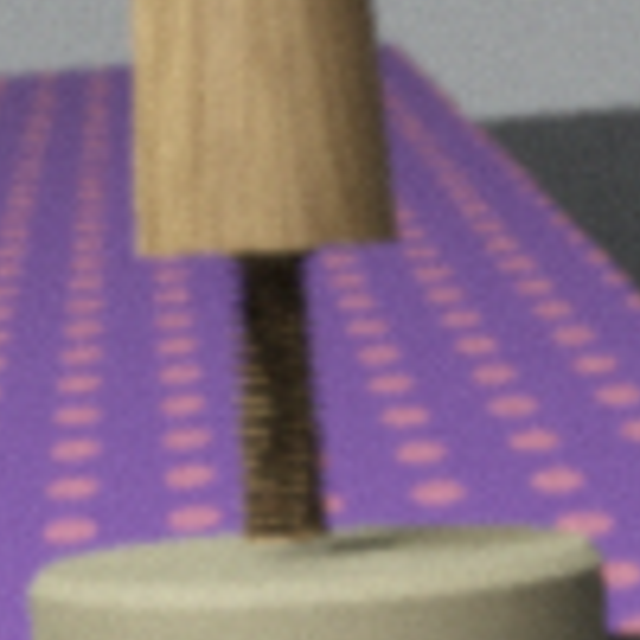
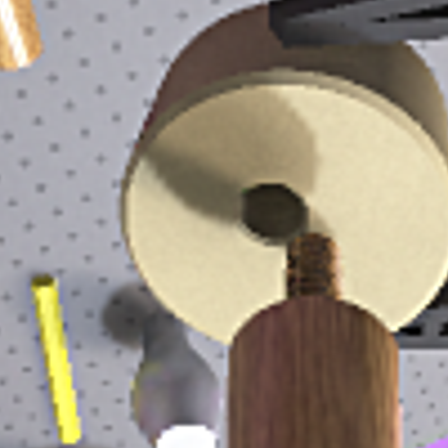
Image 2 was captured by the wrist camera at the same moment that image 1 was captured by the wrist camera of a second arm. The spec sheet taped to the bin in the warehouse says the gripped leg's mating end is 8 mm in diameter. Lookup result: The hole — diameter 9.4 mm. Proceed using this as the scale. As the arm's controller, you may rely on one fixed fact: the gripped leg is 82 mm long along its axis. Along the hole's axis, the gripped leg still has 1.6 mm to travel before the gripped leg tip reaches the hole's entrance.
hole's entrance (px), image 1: [350, 546]
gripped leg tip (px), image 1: [287, 538]
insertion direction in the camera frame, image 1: [0.05, 0.98, 0.17]
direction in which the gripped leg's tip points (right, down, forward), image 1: [0.05, 0.97, 0.23]
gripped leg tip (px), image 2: [313, 254]
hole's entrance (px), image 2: [270, 214]
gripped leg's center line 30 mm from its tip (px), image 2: [313, 400]
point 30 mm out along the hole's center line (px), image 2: [248, 353]
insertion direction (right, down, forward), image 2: [0.06, -0.62, 0.78]
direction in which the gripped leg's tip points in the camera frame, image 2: [0.00, -0.62, 0.78]
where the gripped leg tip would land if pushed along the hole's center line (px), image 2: [314, 248]
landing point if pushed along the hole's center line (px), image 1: [288, 557]

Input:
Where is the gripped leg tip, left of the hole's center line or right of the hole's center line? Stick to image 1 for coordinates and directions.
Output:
left

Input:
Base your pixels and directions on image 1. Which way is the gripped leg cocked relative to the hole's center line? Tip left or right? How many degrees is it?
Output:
left, 0.1°

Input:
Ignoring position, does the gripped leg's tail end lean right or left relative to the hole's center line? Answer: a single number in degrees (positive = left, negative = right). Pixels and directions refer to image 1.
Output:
-0.1

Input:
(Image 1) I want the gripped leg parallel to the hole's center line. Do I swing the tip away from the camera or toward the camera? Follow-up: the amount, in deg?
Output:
toward, 3.2°

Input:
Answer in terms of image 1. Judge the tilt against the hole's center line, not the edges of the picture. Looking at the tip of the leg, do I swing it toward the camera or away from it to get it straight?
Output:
Toward

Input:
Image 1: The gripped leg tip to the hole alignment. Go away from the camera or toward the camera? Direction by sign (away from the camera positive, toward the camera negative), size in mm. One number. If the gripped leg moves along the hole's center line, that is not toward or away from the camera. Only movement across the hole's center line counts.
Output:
6.3

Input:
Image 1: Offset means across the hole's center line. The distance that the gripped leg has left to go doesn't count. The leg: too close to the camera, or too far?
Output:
Too close

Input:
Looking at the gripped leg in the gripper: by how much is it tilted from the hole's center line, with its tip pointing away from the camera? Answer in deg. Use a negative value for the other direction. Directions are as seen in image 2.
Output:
0.4

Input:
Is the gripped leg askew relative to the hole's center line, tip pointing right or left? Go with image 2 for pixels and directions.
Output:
left

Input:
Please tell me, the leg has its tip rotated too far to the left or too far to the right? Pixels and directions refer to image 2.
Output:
Too far to the left.
